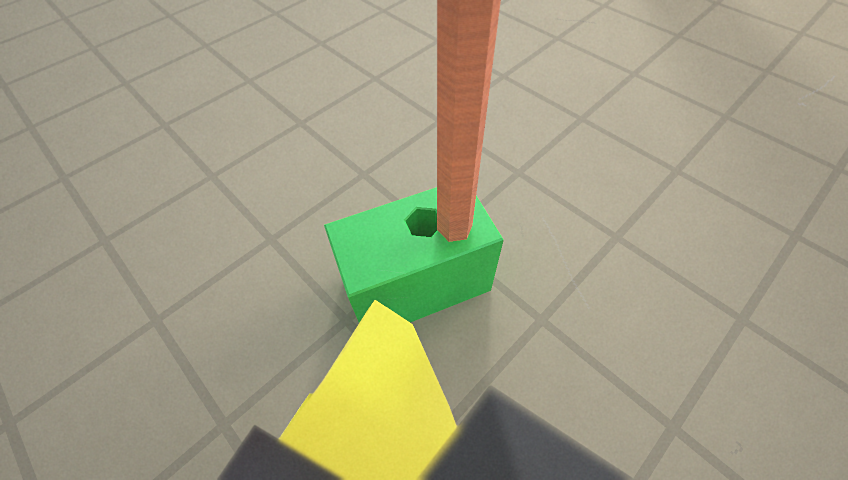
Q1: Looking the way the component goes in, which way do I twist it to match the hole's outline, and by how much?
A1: Clockwise, 16°
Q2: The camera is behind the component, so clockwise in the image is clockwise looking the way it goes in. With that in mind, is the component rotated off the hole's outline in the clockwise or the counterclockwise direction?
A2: It's rotated off in the counterclockwise direction.
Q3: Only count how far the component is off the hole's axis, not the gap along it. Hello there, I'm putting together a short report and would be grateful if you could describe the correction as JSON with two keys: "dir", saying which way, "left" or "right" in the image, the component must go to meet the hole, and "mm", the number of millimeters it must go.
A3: {"dir": "left", "mm": 10}
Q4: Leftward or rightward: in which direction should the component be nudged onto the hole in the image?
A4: Leftward
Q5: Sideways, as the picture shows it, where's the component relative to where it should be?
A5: Too far right
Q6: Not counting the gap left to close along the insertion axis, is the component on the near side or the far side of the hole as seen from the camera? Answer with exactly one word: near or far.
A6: near
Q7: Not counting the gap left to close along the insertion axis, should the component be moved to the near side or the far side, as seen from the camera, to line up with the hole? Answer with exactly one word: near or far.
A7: far
